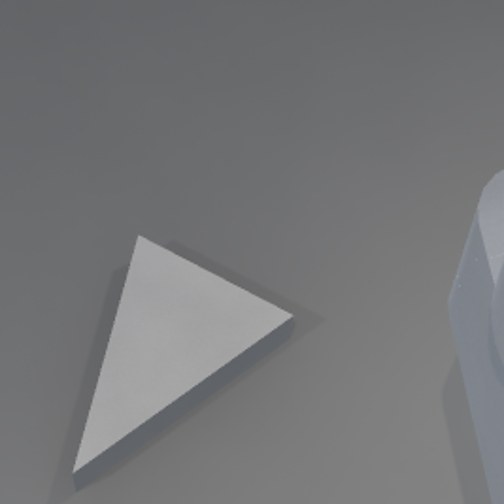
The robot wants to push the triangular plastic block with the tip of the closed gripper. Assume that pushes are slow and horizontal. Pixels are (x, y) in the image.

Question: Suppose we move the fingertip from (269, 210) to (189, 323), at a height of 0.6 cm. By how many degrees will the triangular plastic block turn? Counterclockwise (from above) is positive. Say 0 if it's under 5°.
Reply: 0

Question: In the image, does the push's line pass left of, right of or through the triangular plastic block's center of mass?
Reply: Through it

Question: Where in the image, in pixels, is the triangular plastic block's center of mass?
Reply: (170, 348)
